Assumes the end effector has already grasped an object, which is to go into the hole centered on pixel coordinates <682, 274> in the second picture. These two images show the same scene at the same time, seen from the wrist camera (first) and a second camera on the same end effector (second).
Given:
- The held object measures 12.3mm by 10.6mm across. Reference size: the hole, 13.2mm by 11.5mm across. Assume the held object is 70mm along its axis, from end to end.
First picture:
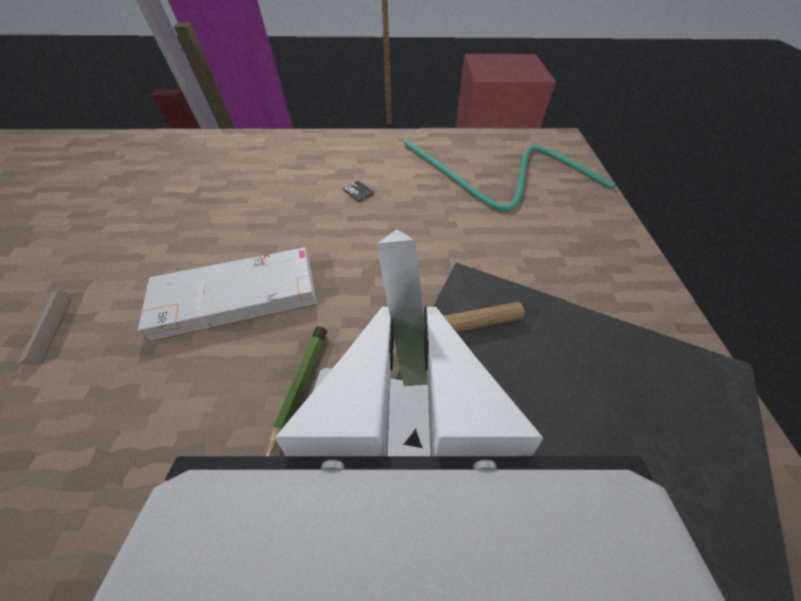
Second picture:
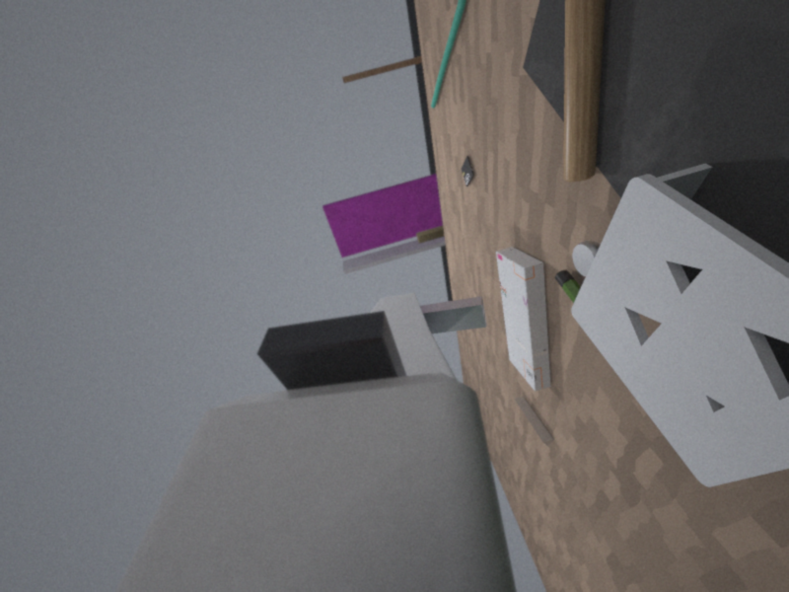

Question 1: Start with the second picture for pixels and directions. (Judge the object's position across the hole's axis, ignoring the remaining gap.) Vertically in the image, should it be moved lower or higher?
Lower

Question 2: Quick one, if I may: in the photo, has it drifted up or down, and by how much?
Up, 9 mm

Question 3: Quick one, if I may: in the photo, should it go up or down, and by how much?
Down, 9 mm

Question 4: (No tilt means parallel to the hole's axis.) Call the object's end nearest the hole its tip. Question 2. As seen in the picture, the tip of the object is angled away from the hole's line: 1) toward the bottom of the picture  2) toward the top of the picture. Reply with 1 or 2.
1

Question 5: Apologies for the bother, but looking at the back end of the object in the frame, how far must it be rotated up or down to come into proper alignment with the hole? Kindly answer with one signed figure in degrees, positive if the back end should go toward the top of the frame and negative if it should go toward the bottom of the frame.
-10°

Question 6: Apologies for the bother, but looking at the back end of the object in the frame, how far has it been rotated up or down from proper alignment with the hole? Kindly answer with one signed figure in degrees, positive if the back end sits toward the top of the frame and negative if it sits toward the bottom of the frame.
+10°

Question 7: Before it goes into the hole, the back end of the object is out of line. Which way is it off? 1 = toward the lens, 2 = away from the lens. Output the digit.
2

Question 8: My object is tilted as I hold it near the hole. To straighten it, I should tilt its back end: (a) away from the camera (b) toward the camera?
b

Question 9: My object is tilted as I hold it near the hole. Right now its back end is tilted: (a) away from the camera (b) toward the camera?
a

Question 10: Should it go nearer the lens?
Yes
